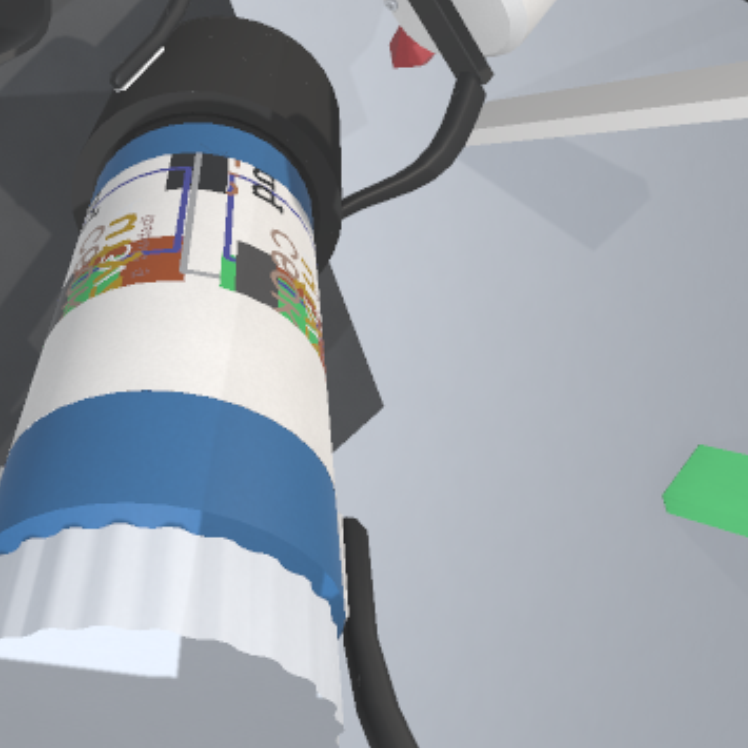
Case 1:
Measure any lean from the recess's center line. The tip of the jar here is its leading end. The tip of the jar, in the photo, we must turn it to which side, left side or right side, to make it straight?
right
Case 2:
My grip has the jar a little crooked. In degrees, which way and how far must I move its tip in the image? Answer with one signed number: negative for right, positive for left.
-4°
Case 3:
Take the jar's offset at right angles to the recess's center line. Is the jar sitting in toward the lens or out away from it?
in
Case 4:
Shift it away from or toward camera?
Away
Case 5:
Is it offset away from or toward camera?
Toward
